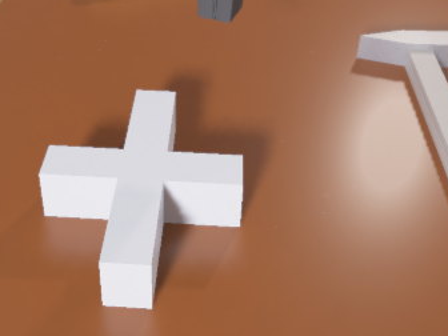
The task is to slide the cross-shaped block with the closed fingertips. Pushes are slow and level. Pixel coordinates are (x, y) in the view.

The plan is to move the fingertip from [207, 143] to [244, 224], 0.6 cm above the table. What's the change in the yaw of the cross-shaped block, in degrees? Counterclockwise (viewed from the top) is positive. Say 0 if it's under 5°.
-28

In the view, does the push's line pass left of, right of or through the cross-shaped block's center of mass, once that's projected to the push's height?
Right of it

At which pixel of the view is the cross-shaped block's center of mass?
[143, 185]

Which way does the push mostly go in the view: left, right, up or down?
down
